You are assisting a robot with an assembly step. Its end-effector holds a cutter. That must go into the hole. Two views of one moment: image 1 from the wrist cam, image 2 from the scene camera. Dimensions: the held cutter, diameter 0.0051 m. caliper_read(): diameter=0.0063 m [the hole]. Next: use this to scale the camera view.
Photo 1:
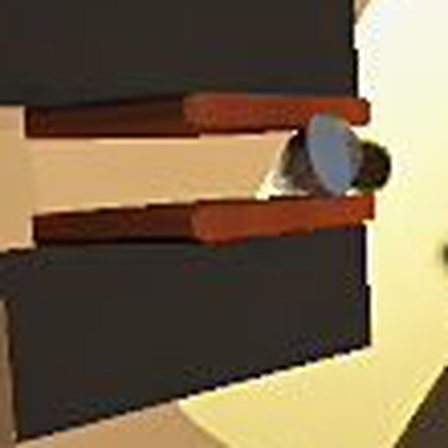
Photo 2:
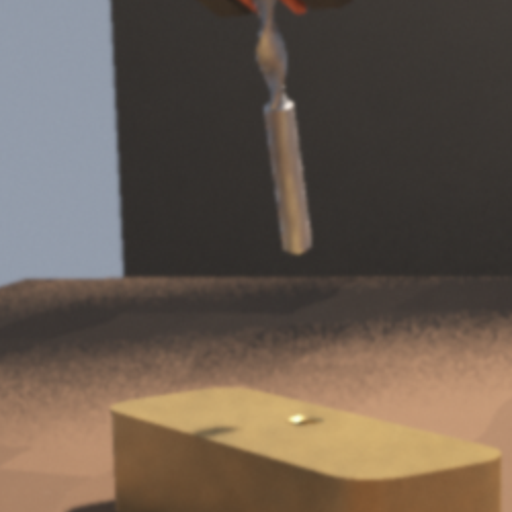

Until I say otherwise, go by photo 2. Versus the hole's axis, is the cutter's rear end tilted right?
No
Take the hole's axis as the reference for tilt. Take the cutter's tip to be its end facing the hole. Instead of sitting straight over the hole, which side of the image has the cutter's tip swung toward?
Right
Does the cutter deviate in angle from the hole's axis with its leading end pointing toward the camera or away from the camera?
Away
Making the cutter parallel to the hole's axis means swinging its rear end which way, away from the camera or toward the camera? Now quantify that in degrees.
Away, 17°
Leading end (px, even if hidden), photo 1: [294, 174]
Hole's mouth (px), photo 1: [365, 167]
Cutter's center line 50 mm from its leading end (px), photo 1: [319, 160]
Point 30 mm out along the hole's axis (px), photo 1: [301, 168]
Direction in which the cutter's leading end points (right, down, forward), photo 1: [-0.05, -0.07, 1.00]
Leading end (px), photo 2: [297, 248]
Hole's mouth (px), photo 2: [304, 420]
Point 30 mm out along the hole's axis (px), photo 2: [300, 258]
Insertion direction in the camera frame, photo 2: [0.06, 0.97, 0.23]
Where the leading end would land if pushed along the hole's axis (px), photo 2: [302, 420]
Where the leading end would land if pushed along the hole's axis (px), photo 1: [363, 172]
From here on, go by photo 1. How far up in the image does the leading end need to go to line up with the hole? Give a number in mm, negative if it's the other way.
1
